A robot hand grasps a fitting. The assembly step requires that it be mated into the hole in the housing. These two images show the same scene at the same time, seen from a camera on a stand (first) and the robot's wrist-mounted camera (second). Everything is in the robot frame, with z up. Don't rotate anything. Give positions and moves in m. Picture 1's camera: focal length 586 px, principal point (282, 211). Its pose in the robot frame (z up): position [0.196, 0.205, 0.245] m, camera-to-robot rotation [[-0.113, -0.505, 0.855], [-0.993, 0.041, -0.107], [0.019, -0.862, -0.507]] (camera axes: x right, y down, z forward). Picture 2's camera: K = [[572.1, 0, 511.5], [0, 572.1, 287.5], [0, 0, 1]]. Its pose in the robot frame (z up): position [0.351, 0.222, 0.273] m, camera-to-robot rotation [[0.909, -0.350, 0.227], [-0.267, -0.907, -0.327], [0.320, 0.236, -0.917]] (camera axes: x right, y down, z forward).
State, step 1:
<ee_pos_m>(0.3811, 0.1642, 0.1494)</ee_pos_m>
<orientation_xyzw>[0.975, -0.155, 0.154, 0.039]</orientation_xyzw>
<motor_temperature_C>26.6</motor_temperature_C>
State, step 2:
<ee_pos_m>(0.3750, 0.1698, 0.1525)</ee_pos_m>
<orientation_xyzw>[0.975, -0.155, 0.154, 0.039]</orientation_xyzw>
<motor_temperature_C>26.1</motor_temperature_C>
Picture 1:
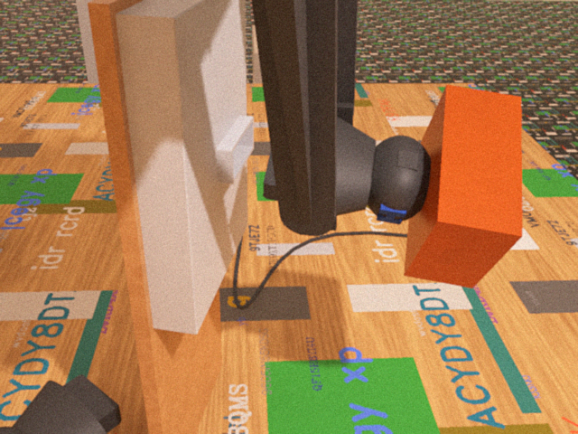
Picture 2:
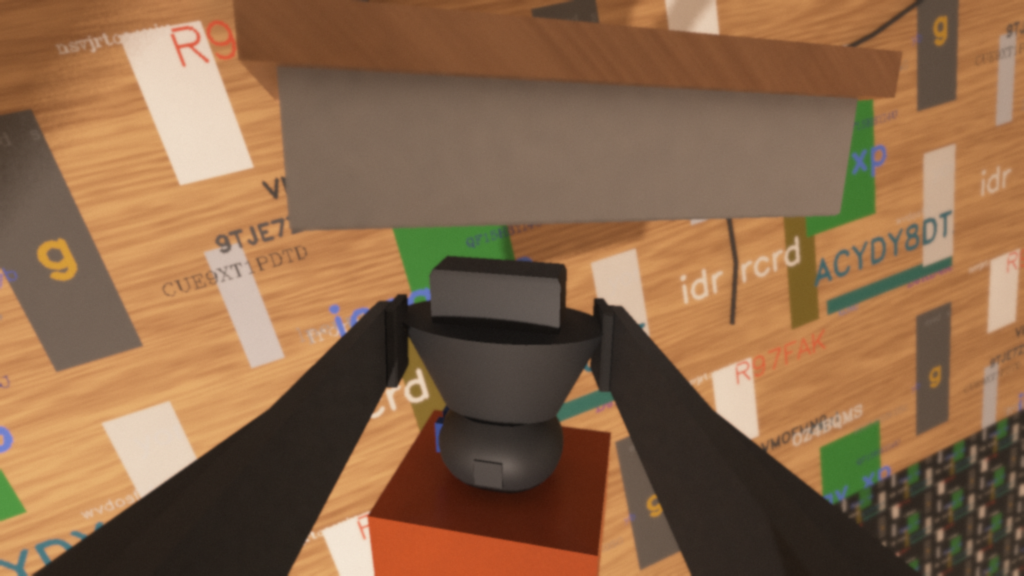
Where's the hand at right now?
(0.3750, 0.1698, 0.1525)
